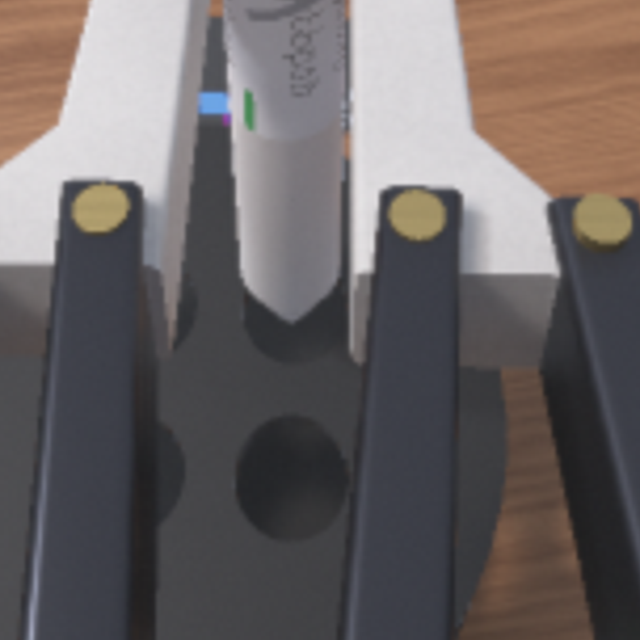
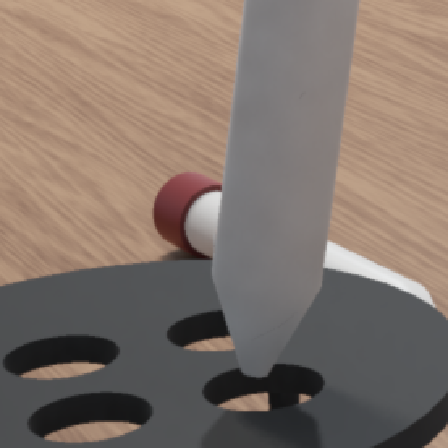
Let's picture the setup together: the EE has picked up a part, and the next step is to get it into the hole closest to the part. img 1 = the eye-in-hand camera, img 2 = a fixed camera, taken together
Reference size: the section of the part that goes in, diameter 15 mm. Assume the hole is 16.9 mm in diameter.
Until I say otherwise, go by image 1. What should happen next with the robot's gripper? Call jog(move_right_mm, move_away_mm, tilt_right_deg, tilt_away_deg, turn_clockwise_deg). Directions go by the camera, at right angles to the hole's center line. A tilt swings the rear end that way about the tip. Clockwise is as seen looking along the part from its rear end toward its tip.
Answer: jog(0.7, 0.9, -3, -11, 0)
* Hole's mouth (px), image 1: (295, 308)
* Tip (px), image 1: (291, 310)
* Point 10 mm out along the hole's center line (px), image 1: (293, 286)
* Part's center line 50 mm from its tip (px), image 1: (287, 111)
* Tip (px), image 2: (254, 372)
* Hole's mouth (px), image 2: (263, 386)
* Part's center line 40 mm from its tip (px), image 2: (290, 88)
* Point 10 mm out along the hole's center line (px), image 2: (257, 318)
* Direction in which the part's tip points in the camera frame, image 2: [-0.13, 0.94, 0.30]
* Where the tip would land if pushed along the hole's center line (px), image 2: (256, 386)
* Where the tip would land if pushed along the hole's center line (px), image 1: (292, 314)
